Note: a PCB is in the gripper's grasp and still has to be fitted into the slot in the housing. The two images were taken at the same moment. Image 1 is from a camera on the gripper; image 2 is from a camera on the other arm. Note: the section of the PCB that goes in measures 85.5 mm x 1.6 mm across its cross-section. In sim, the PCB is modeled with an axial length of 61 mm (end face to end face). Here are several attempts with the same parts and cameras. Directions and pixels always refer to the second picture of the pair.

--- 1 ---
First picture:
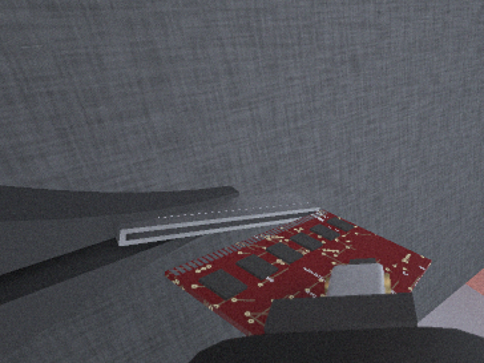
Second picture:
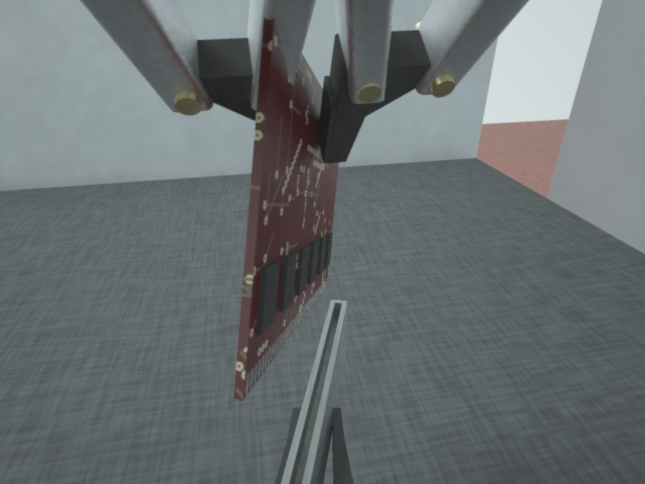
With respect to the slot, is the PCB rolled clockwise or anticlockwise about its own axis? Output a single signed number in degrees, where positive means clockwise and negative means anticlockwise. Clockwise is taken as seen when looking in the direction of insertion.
1
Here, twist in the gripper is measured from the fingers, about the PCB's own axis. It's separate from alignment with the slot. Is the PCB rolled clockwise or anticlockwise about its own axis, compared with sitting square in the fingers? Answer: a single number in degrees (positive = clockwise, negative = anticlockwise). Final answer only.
18
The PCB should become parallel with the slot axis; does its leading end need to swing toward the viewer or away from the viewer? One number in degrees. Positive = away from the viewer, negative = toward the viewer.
18
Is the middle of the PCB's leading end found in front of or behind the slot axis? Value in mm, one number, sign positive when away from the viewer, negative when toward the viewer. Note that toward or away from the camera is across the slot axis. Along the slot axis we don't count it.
1.0
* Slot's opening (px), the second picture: [318, 385]
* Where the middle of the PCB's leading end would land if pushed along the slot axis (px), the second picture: [301, 384]

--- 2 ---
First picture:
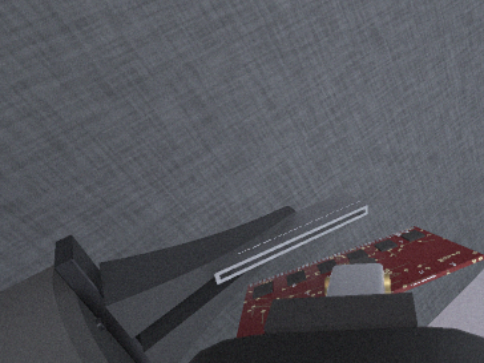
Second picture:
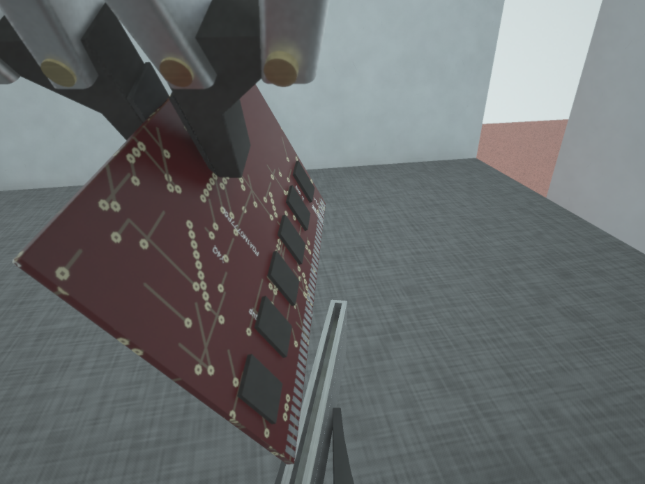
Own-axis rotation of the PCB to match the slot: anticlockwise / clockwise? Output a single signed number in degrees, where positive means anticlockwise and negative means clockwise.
-1
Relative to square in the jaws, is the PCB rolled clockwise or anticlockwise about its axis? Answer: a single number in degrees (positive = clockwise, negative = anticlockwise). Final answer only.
-5
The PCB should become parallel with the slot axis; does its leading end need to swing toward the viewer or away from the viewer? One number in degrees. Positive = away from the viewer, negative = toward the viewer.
-14
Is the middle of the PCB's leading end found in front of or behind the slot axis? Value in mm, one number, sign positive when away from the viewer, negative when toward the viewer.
6.7
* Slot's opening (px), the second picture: [318, 385]
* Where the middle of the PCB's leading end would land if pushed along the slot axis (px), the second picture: [314, 369]

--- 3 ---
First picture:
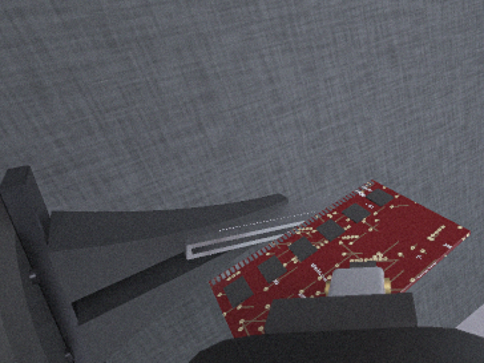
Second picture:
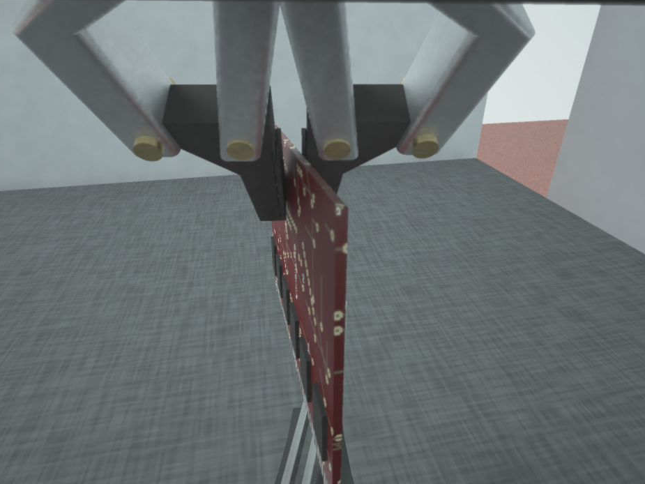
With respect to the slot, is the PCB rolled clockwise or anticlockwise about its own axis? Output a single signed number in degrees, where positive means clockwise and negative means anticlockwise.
-23
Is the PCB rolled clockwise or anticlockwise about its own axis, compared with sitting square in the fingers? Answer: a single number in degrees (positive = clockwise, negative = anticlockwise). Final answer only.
-11
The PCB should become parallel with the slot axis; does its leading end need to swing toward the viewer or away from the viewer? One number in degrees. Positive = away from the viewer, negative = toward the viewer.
0
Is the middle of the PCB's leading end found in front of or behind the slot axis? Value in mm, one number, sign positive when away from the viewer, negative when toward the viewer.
1.8
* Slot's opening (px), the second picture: [318, 385]
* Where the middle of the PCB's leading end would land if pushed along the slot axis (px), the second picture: [297, 382]
